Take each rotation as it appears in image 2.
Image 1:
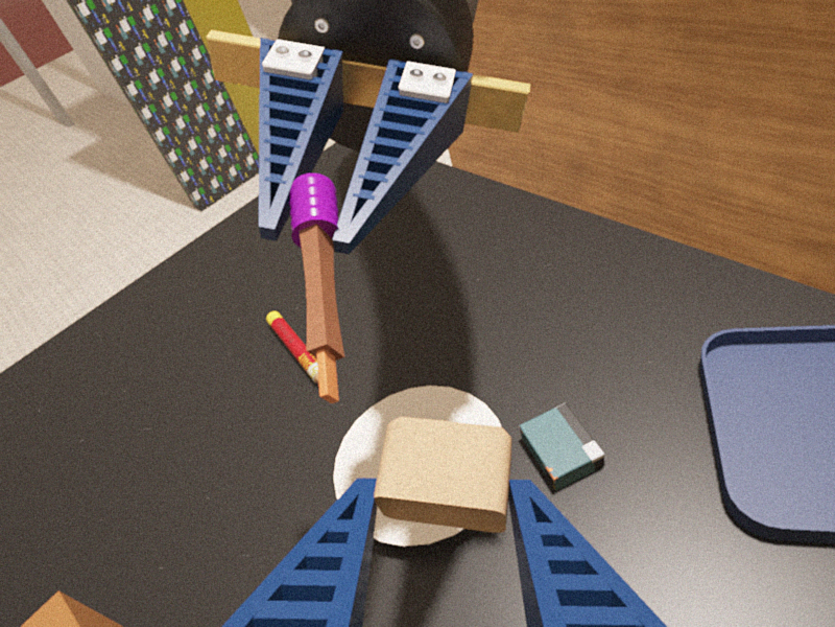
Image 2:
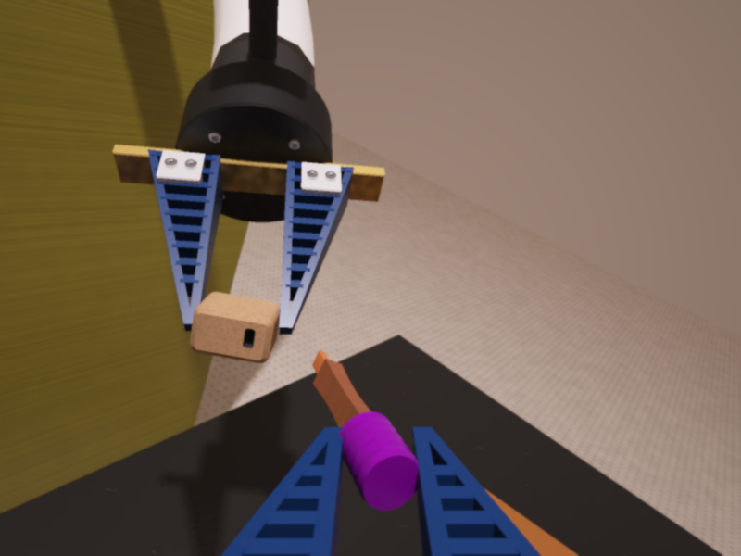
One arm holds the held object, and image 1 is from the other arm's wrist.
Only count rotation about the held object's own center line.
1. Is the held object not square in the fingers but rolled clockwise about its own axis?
yes
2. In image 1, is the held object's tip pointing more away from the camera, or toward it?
toward
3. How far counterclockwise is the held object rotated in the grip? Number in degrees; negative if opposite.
-28
